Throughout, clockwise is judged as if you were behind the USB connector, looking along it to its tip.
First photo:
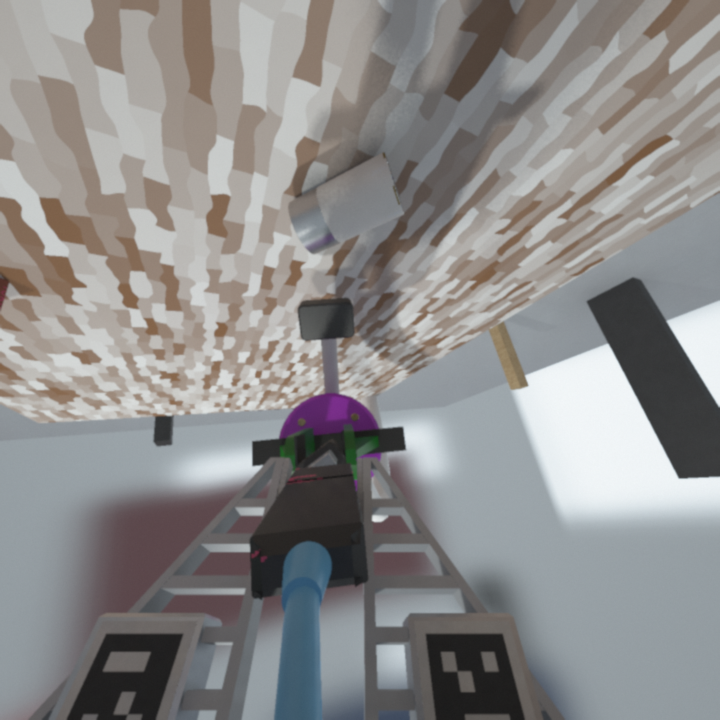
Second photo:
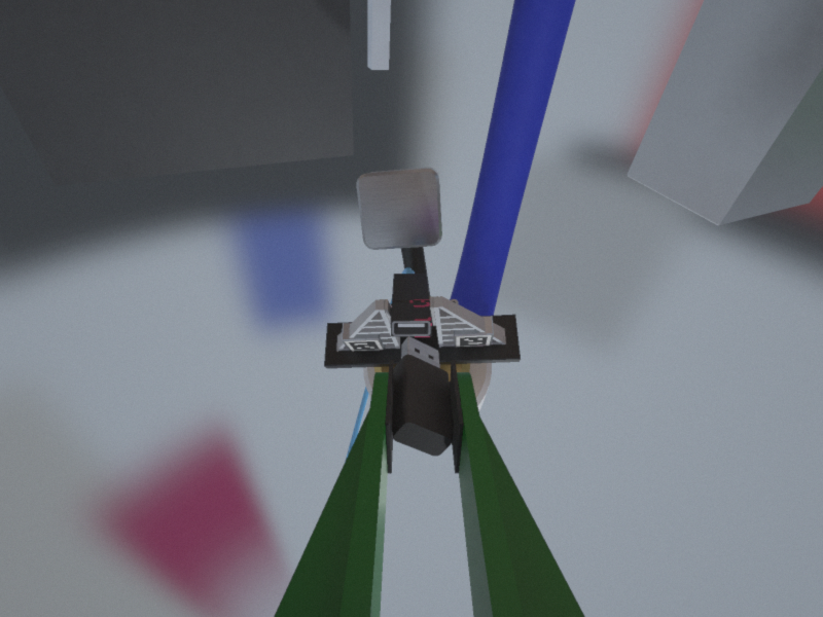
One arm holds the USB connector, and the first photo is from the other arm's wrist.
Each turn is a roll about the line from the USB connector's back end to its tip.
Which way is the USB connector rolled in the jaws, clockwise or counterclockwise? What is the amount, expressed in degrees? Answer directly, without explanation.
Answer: 31.1° clockwise
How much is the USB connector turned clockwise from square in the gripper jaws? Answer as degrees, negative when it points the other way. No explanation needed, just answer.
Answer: 31.1
